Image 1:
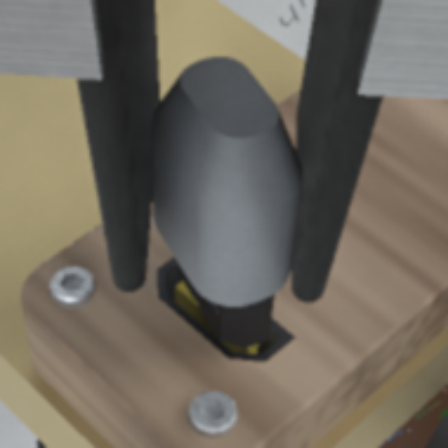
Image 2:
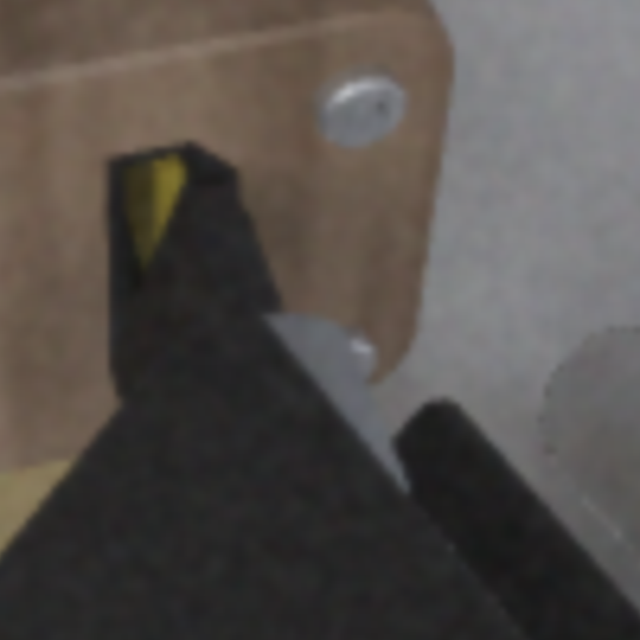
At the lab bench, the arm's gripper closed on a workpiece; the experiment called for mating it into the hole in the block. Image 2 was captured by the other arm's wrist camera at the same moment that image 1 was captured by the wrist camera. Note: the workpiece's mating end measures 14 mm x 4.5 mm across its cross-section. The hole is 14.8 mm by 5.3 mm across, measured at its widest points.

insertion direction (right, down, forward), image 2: [-0.26, -0.71, 0.66]
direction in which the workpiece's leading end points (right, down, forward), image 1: [-0.03, 0.62, 0.79]
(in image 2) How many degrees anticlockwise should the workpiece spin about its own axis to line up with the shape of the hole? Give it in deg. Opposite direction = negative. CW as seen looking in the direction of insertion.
16
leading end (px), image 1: [217, 299]
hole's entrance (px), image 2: [172, 249]
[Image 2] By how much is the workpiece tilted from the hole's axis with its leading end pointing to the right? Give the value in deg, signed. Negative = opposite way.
0
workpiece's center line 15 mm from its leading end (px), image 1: [222, 203]
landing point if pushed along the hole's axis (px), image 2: [172, 249]
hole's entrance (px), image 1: [216, 309]
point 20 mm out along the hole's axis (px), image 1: [223, 180]
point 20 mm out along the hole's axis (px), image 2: [279, 568]
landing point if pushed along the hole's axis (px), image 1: [216, 309]
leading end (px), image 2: [181, 275]
